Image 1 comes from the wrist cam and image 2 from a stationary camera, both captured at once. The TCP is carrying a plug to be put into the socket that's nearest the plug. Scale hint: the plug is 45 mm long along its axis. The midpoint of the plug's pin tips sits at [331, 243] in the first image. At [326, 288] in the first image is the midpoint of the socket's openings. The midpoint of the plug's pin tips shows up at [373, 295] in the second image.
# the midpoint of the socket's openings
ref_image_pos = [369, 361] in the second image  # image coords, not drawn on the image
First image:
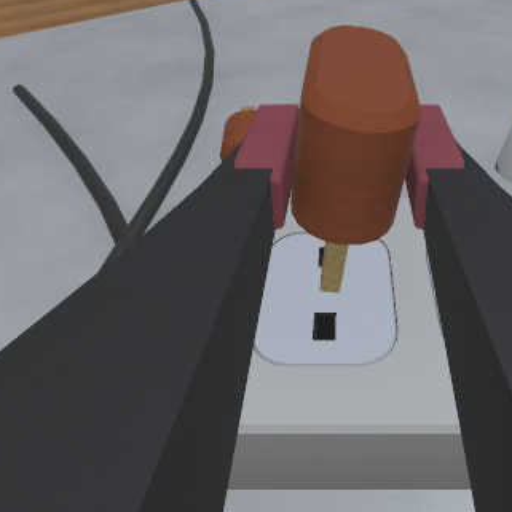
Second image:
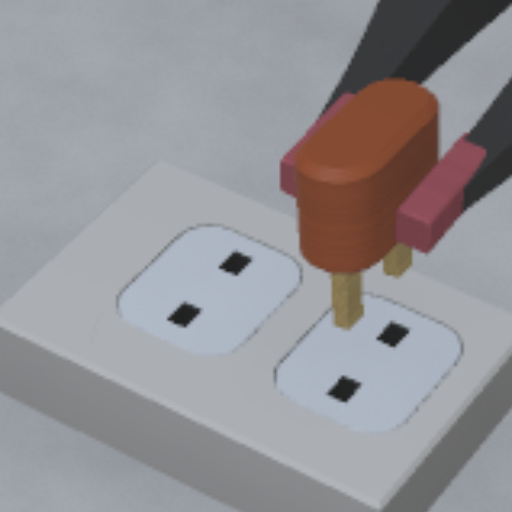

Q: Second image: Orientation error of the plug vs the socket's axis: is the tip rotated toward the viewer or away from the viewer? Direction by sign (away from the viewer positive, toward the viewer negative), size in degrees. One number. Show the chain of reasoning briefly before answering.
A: If it were straight, the plug would be seen about 48° from end-on
It's seen about 54° from end-on
Its tail end leans 54 - 48 = 6° away from the viewer, so its tip points toward the viewer
Answer: -6
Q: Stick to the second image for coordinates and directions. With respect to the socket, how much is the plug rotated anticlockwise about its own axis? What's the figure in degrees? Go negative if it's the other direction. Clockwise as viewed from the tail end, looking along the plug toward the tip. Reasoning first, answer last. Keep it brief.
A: Across its tip, its midline runs from [366, 293] to [381, 298]
Matched to the socket, that would run from [366, 293] to [381, 298]
So it's rolled about 0°
Answer: 0
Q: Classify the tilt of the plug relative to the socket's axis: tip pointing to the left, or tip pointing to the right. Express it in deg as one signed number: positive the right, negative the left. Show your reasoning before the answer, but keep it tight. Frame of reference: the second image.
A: Tip at [373, 295]
30 mm back along its center line: [369, 182]
If it were straight, that would be at [384, 191]
The difference has a component of 15.7 px to the left
At about 4.65 px/mm, that's 15.7 / 4.65 = 3.4 mm
Its tail end leans asin(3.4 / 30) = 7° that way, so its tip points to the right
Answer: 7
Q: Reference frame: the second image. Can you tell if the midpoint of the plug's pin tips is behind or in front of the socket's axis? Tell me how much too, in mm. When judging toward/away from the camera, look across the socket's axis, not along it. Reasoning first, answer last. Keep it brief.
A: The second image: tip at [373, 295], socket at [369, 361]
The first image: tip at [331, 243], socket at [326, 288]
Let g be the gap along the axis, d the offset away from the second image's camera, and s the offset to the right in the second image
s ≈ -0.5 mm
In the second image it looks 14.6 mm out along the axis: 0.73 g + 0.68 d = 14.6
In the first image it looks 9.8 mm out along the axis: 0.67 g - 0.69 d - 0.29 s = 9.8
Solving: g = 17.3 mm, d = 2.8 mm
Answer: Behind, 2.8 mm
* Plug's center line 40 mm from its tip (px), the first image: [358, 86]
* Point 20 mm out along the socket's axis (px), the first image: [324, 227]
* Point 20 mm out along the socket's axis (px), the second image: [375, 295]
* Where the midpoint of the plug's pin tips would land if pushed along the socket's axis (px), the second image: [368, 352]
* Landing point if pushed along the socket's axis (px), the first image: [333, 296]
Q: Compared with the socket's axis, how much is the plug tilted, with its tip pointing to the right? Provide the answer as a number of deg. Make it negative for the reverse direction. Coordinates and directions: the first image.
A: -8
